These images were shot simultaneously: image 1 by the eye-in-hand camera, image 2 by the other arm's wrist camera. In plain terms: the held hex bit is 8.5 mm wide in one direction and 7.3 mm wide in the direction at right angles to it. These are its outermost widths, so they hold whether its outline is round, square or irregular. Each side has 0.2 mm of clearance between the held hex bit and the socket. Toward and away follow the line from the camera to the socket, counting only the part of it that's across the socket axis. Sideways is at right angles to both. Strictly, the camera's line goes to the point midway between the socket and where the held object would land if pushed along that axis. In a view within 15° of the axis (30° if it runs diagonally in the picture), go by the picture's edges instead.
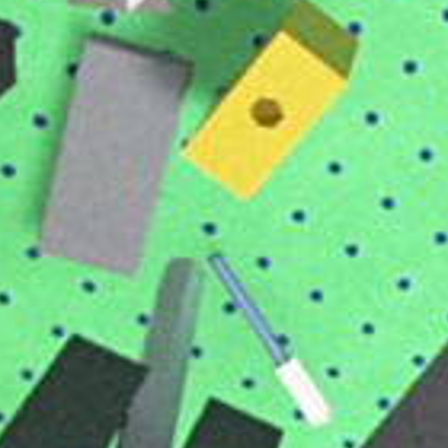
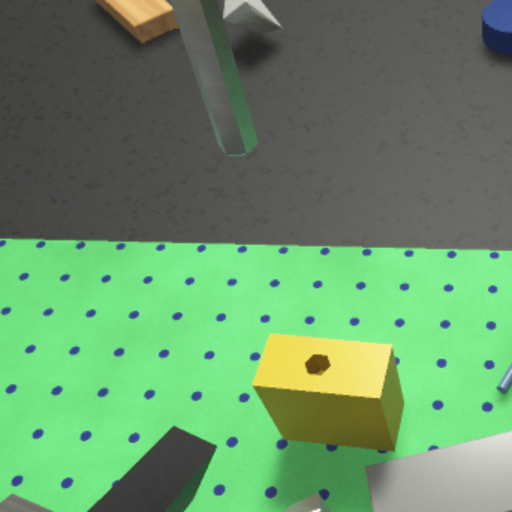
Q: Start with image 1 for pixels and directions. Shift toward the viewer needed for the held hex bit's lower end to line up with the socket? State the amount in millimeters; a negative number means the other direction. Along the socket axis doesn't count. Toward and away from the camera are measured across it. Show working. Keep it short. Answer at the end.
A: Image 1: tip at (184, 273), socket at (266, 112)
Image 2: tip at (239, 146), socket at (317, 364)
Let g be the gap along the axis, d the offset away from image 1's camera, and s the offset to the right in image 1
s ≈ -0.3 mm
In image 1 it looks 33.0 mm out along the axis: 0.35 g + 0.93 d = 33.0
In image 2 it looks 49.5 mm out along the axis: 0.57 g - 0.28 d + 0.77 s = 49.5
Solving: g = 88.3 mm, d = 2.2 mm
Final answer: 2.2
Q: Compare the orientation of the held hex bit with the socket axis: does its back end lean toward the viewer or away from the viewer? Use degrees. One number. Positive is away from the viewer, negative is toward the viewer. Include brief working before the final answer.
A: If it were straight, the held hex bit would be seen about 29° from end-on
It's seen about 31° from end-on
Its back end leans 31 - 29 = 2° away from the viewer, so its tip points toward the viewer
Final answer: 2
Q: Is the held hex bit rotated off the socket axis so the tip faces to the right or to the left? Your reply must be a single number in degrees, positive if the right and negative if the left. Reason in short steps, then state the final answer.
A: Tip at (184, 273)
30 mm back along its center line: (162, 368)
If it were straight, that would be at (142, 356)
The difference has a component of 23.3 px to the right
At about 6.35 px/mm, that's 23.3 / 6.35 = 3.7 mm
Its back end leans asin(3.7 / 30) = 7° that way, so its tip points to the left
Final answer: -7
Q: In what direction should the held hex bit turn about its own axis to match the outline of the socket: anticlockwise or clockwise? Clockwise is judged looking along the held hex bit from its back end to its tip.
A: Clockwise
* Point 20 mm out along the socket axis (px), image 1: (253, 140)
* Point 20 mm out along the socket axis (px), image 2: (303, 328)
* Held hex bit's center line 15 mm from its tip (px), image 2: (218, 80)
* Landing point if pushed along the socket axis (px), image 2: (323, 364)
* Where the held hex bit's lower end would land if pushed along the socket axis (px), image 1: (262, 118)
